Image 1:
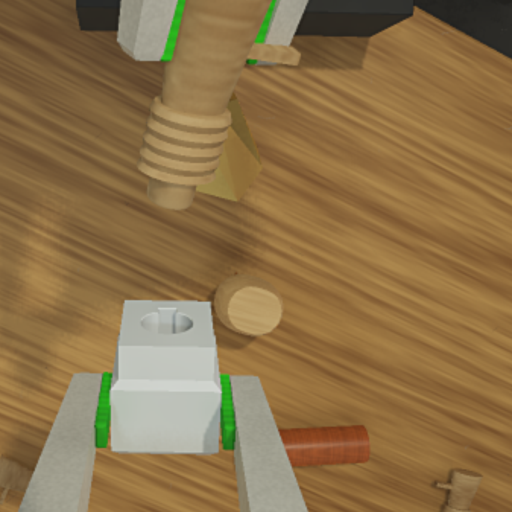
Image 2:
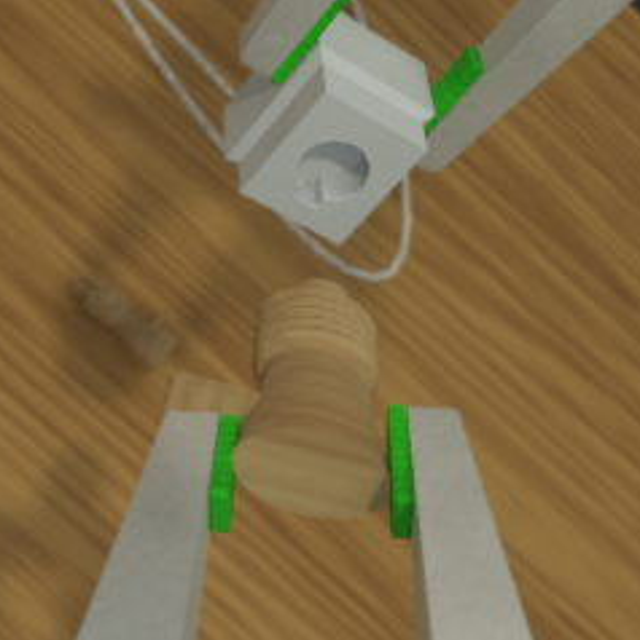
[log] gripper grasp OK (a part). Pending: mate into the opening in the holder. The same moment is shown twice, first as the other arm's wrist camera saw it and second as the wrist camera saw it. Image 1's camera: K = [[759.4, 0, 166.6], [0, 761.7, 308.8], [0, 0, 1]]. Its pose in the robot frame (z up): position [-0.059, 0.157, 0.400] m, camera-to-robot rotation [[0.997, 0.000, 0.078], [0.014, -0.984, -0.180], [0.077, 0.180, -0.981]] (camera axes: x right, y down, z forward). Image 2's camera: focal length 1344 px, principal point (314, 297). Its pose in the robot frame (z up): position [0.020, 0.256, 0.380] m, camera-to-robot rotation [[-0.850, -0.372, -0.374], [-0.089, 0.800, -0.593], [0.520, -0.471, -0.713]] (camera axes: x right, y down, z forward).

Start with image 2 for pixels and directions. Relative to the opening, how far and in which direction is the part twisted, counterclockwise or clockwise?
It's twisted 19° counterclockwise.

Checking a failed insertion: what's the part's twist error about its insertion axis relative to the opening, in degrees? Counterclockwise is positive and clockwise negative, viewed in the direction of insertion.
19°

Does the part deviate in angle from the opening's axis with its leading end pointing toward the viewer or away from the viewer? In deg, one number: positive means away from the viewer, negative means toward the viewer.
16

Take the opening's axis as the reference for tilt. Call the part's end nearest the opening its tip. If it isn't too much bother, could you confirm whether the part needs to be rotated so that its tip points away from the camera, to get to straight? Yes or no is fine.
No

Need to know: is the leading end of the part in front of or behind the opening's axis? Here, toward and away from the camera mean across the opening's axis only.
behind

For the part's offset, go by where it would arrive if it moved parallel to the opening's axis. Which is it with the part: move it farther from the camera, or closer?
Move it closer to the camera, 5 mm.
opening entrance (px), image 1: (167, 322)
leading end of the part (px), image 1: (168, 198)
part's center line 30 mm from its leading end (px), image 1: (209, 43)
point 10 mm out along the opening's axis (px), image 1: (167, 275)
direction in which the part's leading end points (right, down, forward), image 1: [-0.23, 0.80, 0.56]
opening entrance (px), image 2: (333, 171)
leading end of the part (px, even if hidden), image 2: (317, 307)
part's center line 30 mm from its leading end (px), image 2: (313, 426)
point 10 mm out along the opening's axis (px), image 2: (337, 215)
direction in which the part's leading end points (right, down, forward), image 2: [0.02, -0.44, 0.90]
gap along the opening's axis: 0.023 m
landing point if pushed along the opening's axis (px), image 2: (308, 199)
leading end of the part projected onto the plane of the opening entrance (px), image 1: (167, 309)
